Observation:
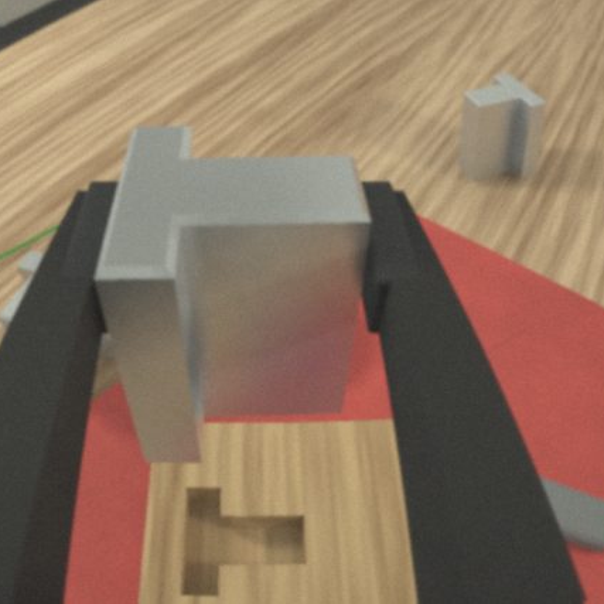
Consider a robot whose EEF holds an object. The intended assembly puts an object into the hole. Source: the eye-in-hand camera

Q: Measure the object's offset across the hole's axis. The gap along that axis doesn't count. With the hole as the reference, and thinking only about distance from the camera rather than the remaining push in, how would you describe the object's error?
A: Closer to the camera than the target
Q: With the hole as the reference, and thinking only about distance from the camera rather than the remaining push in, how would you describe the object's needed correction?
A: Further from the camera
